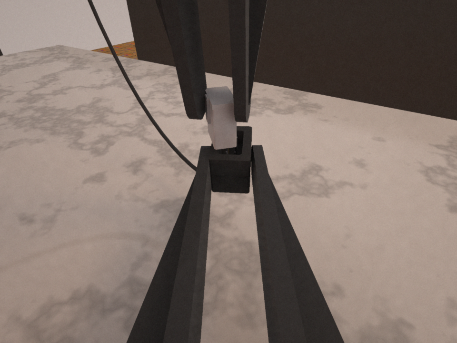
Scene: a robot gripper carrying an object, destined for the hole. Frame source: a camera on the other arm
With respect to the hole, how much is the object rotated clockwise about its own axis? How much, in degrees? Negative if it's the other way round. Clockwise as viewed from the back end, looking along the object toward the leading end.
-18

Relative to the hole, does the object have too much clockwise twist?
No.

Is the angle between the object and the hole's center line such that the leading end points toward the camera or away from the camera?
Toward

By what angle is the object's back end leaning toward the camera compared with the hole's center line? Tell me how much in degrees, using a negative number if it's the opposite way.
-6

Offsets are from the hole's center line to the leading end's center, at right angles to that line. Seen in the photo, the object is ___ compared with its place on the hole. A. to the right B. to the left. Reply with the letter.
B

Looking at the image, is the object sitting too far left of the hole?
Yes

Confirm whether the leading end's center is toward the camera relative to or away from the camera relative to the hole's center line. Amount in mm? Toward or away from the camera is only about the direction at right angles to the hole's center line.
0 mm

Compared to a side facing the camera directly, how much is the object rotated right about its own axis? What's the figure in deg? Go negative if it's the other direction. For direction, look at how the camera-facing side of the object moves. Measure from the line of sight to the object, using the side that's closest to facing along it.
11

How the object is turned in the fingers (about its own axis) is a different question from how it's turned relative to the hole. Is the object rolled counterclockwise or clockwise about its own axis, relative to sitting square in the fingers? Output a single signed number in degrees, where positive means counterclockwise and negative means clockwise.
24

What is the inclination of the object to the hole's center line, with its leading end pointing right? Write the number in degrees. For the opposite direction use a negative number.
-1

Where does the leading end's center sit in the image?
x=221, y=138

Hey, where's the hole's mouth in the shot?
x=231, y=141

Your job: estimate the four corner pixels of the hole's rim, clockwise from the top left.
x=222, y=130, x=243, y=130, x=241, y=154, x=218, y=154

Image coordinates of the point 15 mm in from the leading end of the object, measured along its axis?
x=220, y=111

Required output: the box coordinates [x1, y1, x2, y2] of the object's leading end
[207, 128, 237, 150]

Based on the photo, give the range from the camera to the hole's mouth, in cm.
14.0 cm

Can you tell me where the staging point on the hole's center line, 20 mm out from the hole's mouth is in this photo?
x=230, y=106

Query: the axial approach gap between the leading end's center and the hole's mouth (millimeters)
2 mm

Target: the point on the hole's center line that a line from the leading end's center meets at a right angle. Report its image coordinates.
x=231, y=138

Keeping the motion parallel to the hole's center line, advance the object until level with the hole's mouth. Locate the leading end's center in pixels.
x=221, y=142
